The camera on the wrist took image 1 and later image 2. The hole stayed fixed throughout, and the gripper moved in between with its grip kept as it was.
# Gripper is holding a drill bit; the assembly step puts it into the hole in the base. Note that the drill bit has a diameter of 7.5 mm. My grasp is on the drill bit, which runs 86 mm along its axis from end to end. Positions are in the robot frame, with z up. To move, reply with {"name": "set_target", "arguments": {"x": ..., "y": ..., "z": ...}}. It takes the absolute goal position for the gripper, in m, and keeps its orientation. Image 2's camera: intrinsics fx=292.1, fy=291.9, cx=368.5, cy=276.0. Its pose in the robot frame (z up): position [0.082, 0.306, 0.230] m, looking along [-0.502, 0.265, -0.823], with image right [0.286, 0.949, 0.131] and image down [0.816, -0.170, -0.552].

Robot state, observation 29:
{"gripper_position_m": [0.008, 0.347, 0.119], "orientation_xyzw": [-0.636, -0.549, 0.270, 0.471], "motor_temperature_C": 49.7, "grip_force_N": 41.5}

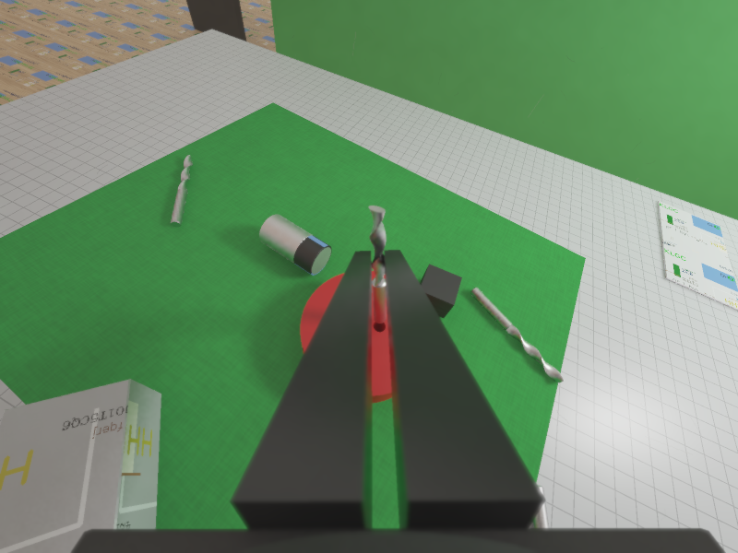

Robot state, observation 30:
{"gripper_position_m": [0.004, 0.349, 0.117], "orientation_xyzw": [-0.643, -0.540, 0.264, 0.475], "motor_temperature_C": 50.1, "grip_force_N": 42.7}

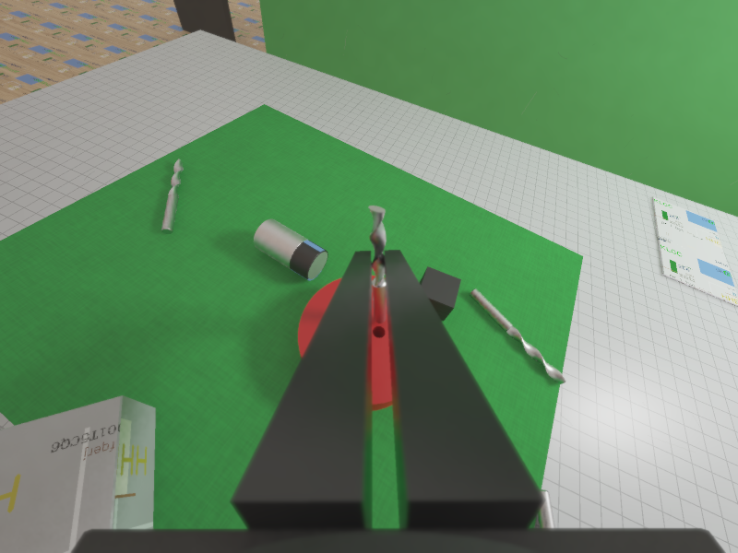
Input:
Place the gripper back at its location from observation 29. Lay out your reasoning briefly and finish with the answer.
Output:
Now at [0.004, 0.349, 0.117]
Move by [0.004, -0.002, 0.002]
x: 0.004 + 0.004 = 0.008
y: 0.349 - 0.002 = 0.347
z: 0.117 + 0.002 = 0.119
So: {"name": "set_target", "arguments": {"x": 0.008, "y": 0.347, "z": 0.119}}

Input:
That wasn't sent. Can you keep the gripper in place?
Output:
{"name": "set_target", "arguments": {"x": 0.004, "y": 0.349, "z": 0.117}}
